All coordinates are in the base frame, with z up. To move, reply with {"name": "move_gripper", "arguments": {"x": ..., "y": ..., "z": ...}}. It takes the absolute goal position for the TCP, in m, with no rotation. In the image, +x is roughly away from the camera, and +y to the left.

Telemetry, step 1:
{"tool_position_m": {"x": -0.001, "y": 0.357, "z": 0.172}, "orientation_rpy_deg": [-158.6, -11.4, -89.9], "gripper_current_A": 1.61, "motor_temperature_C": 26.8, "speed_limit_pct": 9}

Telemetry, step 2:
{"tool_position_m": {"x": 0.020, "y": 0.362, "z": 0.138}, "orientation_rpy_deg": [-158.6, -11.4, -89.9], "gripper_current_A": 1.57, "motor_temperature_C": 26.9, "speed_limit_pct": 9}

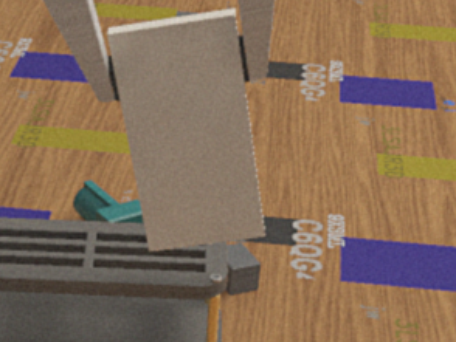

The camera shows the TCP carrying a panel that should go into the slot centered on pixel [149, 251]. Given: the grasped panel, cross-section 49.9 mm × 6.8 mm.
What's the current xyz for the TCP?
{"x": 0.020, "y": 0.362, "z": 0.138}
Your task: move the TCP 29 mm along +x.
{"name": "move_gripper", "arguments": {"x": 0.049, "y": 0.362, "z": 0.138}}
